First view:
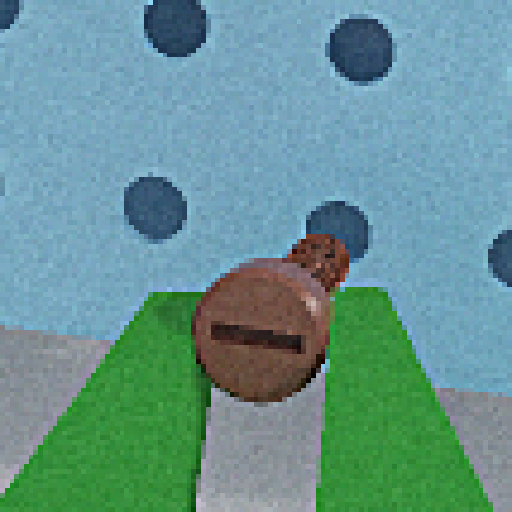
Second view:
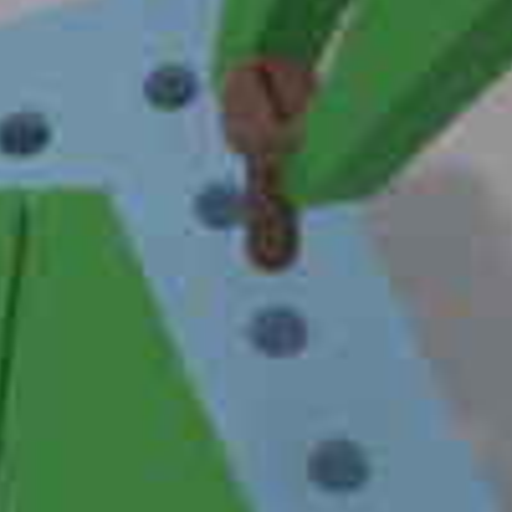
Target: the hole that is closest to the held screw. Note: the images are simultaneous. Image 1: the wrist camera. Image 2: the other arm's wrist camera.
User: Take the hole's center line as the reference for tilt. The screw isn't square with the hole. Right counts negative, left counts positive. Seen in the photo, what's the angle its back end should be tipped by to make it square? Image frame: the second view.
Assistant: 2°
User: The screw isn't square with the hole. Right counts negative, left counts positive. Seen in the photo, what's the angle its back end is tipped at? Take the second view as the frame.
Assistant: -2°
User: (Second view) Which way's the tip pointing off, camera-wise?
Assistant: Away from the camera.
